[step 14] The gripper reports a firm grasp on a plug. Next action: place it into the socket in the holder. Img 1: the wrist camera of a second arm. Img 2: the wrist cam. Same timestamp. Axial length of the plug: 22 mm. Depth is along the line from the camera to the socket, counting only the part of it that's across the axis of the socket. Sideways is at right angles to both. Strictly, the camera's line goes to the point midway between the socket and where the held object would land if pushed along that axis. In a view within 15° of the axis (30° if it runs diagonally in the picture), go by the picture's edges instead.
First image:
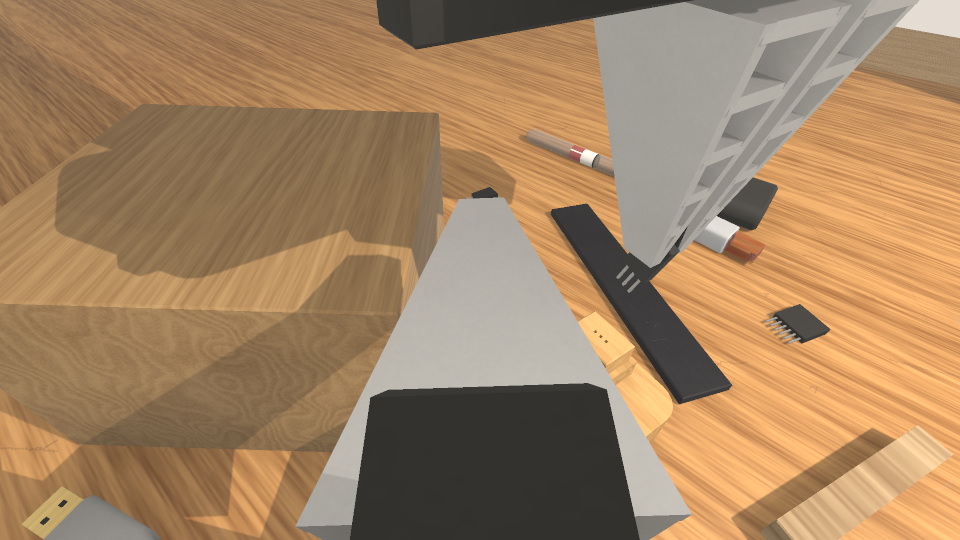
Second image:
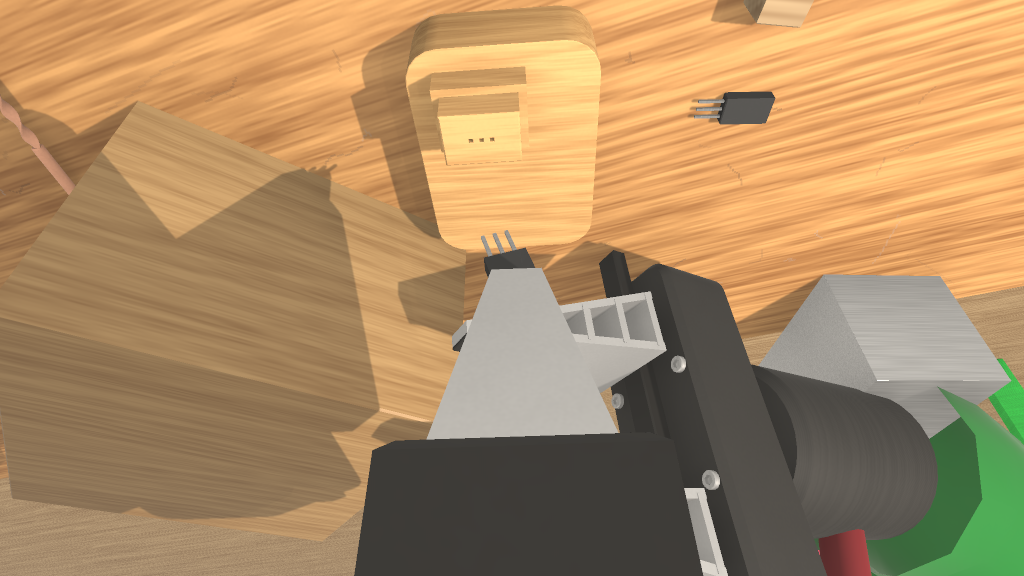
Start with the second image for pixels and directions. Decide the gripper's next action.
Tilt the plug's rear end 16° left and 5° away from the camera, pivoting on its tip. Shift the plug 3 mm left and 2 mm toward the camera. Then push it straight in.
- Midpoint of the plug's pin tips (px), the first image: x=623, y=284
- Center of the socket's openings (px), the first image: x=600, y=336
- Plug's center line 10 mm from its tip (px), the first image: x=640, y=265
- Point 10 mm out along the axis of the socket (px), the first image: x=607, y=317
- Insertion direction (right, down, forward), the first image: [-0.02, 0.72, 0.69]
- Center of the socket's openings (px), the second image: x=481, y=140
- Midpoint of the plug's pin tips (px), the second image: x=494, y=234
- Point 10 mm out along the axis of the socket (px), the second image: x=480, y=166
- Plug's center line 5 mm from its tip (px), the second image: x=501, y=249
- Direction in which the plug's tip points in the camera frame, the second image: [-0.29, -0.69, 0.66]
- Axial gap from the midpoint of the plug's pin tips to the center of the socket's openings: 30 mm
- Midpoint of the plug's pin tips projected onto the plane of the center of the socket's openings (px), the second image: x=494, y=148
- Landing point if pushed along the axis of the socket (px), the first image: x=601, y=345
